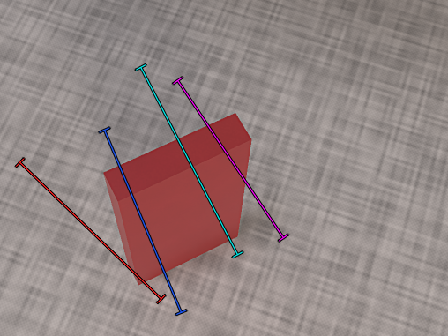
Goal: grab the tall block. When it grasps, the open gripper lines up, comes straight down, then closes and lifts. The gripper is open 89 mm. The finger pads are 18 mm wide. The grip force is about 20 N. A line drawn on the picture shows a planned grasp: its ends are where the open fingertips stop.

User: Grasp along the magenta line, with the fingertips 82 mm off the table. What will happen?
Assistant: It's held firmly, and lifts cleanly.
